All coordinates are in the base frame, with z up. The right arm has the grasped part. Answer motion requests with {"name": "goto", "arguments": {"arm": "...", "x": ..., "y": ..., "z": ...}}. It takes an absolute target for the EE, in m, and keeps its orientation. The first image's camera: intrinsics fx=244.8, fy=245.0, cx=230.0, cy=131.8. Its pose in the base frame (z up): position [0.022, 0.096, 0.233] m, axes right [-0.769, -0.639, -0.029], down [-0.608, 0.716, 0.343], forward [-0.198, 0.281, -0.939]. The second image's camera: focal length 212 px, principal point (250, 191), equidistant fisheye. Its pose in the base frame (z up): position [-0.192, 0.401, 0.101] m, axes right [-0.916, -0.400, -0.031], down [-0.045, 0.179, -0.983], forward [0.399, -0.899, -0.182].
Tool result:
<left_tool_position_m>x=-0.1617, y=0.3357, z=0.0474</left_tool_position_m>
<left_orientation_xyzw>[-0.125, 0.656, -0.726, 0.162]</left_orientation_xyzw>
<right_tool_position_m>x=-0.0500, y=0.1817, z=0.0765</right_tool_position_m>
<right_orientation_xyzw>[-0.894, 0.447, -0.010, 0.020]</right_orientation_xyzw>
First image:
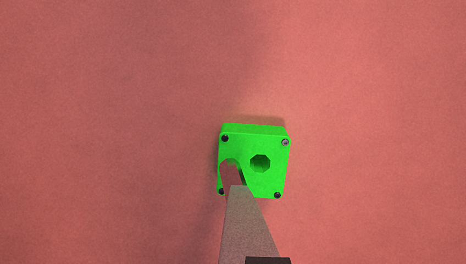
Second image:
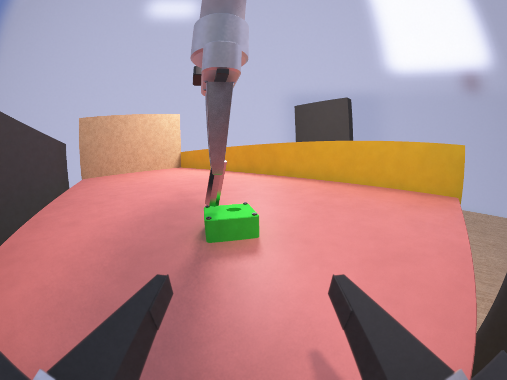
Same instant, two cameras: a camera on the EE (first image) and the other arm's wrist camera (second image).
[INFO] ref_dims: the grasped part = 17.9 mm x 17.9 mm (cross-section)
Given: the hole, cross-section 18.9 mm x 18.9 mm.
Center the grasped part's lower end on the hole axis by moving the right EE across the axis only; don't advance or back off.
{"name": "goto", "arguments": {"arm": "right", "x": -0.0731, "y": 0.1652, "z": 0.0765}}
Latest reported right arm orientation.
[-0.894, 0.447, -0.010, 0.020]
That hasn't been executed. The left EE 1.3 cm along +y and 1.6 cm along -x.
{"name": "goto", "arguments": {"arm": "left", "x": -0.1777, "y": 0.3487, "z": 0.0474}}
